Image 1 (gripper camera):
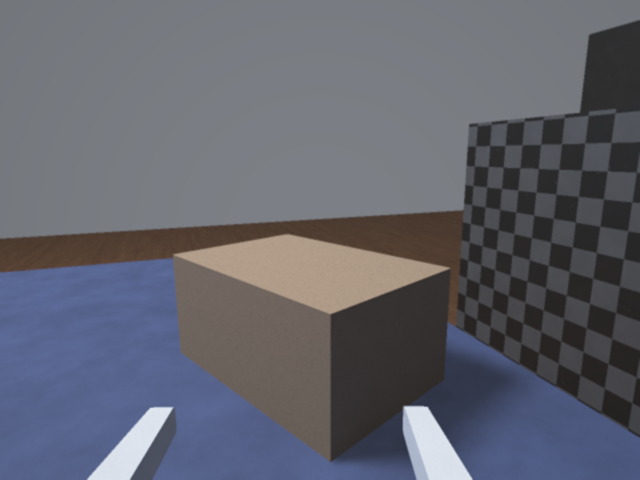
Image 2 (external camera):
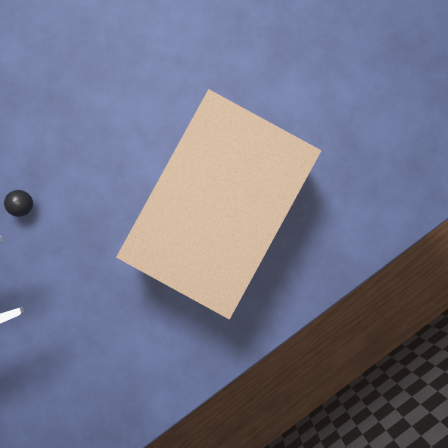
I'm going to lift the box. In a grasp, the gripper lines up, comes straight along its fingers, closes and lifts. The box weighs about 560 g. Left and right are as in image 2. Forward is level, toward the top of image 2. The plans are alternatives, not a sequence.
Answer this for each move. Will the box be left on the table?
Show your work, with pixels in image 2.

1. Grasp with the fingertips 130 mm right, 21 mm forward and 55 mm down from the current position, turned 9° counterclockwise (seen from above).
Open fingertips: (139, 223) and (166, 278)
Their height above the table: 45 mm
Way in: clear.
The fingers overlap it by 28 mm from their tips.
They meet a corner or a slope.
That's too steep for friction to hold.
Answer: Yes

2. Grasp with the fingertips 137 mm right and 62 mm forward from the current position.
Open fingertips: (142, 178) and (162, 243)
Their height above the table: 100 mm
Way in: clear.
Between the pads: nothing. They close 4 mm to the side of it.
Answer: Yes
